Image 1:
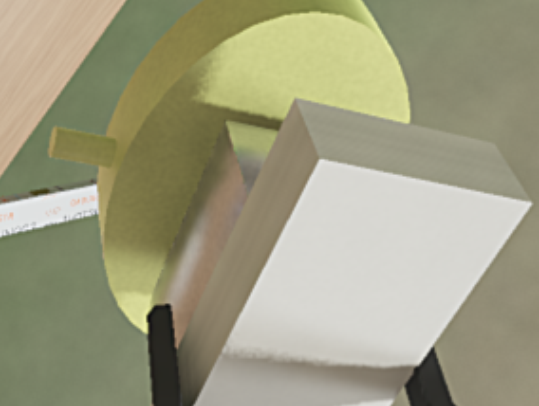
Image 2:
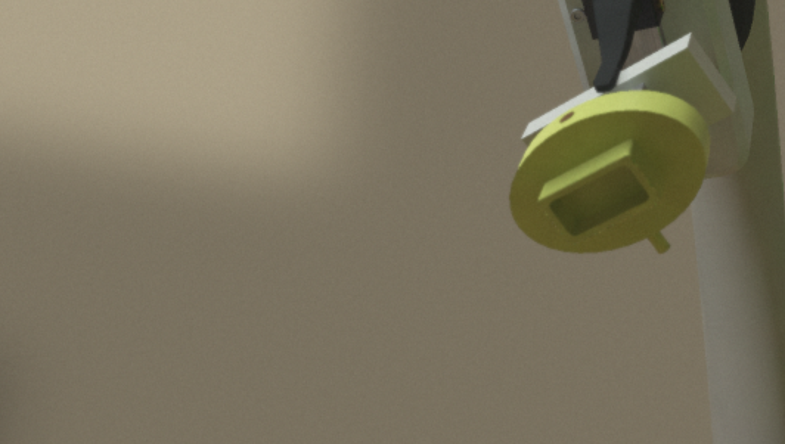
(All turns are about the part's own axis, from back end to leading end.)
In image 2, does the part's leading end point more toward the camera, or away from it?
toward
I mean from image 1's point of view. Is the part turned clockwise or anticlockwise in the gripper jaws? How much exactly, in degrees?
19° clockwise
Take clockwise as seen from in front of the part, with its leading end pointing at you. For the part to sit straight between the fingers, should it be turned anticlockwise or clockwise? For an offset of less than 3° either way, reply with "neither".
clockwise
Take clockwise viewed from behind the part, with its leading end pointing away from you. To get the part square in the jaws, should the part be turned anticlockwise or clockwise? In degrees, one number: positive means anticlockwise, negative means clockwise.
19
